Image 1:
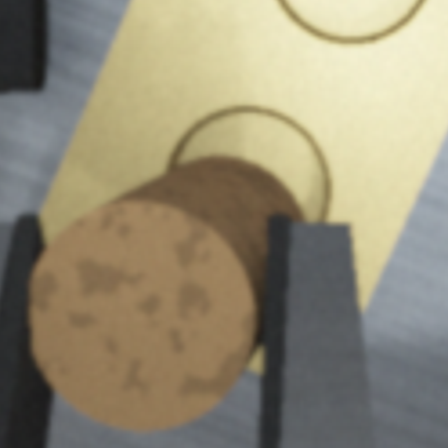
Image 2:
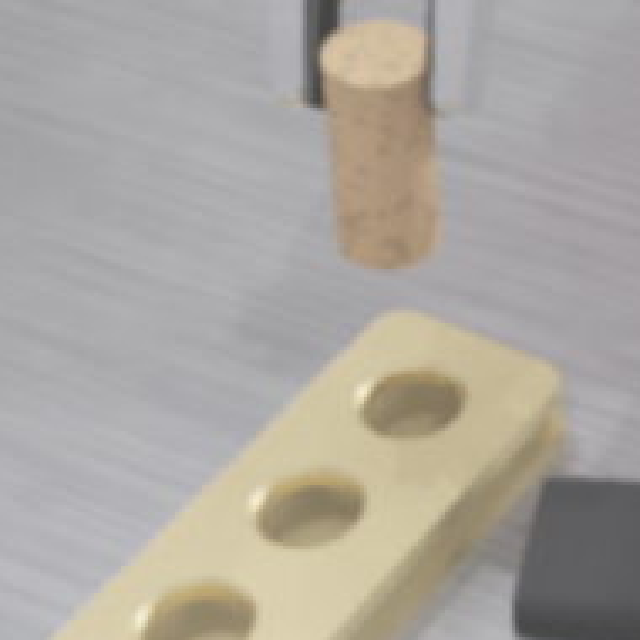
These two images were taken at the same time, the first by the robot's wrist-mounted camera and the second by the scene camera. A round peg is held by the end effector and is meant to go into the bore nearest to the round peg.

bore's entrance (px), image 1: [247, 190]
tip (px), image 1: [221, 244]
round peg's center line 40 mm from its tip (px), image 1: [140, 316]
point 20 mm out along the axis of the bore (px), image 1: [235, 211]
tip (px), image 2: [387, 237]
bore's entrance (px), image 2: [411, 400]
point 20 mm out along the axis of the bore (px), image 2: [398, 318]
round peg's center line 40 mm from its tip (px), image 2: [376, 54]
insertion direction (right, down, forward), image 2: [0.03, 0.78, 0.62]
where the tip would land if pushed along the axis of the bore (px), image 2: [413, 396]
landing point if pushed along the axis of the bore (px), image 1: [246, 199]

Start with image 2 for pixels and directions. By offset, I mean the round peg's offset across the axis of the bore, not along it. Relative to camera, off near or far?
Far

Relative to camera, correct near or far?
Near

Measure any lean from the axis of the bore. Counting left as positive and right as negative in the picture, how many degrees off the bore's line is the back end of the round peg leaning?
-4°

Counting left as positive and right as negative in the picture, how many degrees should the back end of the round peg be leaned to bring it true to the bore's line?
4°

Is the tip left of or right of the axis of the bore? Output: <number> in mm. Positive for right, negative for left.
0.5

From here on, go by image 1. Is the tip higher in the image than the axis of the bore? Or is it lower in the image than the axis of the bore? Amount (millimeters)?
lower, 1.0 mm

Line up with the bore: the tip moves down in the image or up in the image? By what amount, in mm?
up, 1.0 mm

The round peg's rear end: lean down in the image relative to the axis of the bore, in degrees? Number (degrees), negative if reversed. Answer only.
0
